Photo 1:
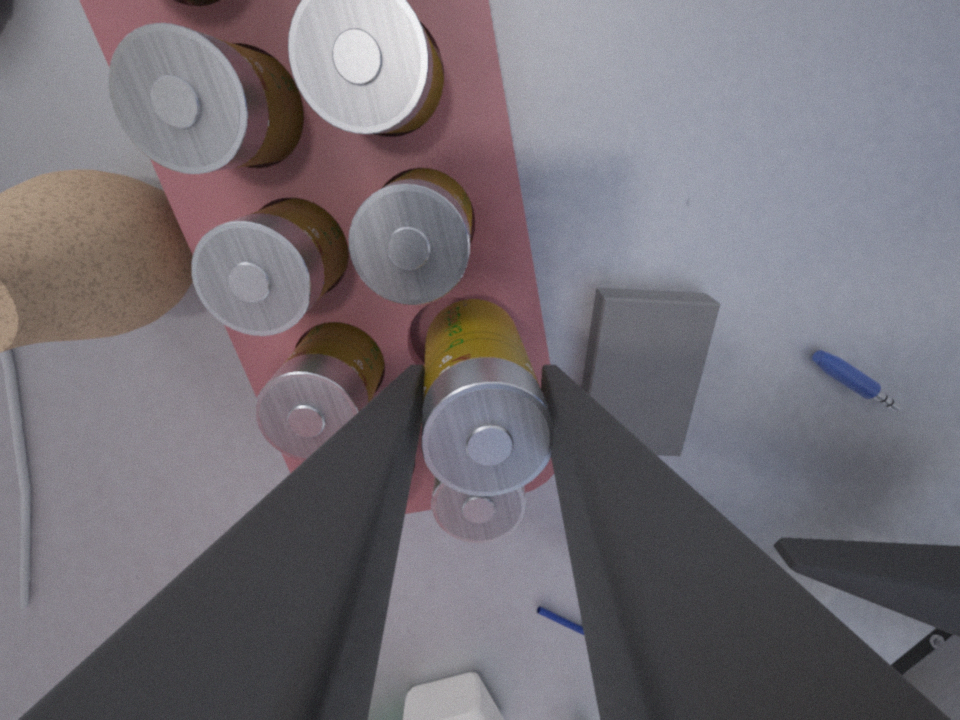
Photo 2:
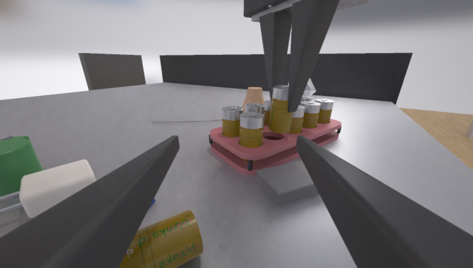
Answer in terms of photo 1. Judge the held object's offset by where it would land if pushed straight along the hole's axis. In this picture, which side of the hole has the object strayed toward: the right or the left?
It has strayed toward the right.

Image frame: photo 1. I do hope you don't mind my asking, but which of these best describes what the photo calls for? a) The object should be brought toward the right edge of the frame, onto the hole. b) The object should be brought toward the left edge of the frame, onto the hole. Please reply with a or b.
b

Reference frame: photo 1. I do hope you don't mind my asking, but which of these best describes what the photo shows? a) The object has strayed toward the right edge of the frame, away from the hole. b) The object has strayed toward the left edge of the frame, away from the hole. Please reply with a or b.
a

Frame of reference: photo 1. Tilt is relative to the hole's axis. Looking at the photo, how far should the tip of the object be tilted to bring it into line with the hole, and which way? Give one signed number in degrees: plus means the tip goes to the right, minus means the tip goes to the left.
4°

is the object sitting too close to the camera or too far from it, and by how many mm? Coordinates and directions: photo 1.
too close to the camera, 4.4 mm

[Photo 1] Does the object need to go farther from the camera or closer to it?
Farther from the camera, by 4.4 mm.

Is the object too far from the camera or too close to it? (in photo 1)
Too close to the camera, by 4.4 mm.
